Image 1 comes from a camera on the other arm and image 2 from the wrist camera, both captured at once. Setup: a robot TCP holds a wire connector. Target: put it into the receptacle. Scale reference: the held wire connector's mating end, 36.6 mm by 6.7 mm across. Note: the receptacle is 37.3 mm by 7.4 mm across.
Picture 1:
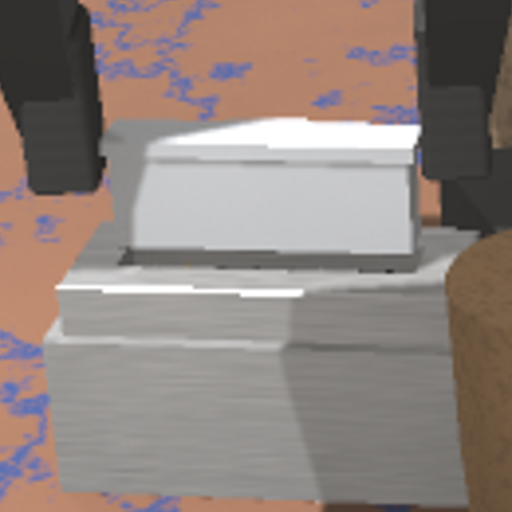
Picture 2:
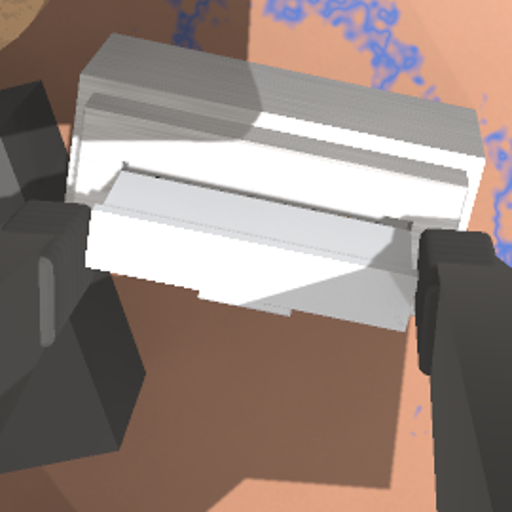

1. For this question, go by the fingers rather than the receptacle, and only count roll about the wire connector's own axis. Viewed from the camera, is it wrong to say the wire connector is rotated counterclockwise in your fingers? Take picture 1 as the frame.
Yes
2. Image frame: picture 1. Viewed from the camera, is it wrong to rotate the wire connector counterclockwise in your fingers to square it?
No
